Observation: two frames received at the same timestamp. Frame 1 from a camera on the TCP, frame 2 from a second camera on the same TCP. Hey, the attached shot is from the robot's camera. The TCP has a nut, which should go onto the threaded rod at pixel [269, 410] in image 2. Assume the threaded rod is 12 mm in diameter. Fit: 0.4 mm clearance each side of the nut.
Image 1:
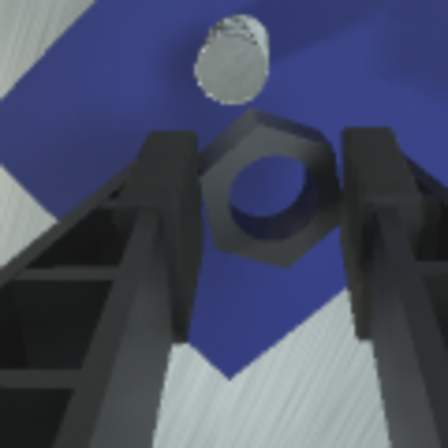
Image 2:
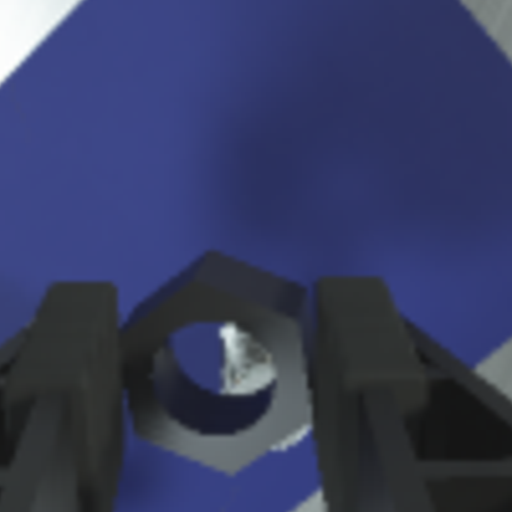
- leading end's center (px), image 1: (263, 176)
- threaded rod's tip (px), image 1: (231, 69)
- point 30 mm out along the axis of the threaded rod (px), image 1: (219, 116)
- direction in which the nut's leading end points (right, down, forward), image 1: [-0.15, -0.36, 0.92]
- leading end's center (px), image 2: (228, 342)
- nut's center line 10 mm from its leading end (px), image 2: (213, 379)
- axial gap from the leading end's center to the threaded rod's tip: 12 mm
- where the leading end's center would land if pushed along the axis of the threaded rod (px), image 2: (228, 304)
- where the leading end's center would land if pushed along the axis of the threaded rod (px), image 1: (264, 153)

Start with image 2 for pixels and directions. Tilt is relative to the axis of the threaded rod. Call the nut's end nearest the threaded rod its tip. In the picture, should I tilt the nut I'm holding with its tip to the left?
Yes

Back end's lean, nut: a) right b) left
b

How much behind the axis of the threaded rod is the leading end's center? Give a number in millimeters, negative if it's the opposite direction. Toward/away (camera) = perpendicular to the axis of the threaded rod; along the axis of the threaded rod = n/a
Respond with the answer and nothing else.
-14

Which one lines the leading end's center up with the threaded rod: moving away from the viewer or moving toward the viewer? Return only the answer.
away

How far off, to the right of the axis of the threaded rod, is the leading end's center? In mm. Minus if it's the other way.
-4

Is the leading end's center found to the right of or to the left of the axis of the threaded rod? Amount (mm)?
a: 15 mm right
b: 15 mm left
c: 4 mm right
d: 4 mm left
d
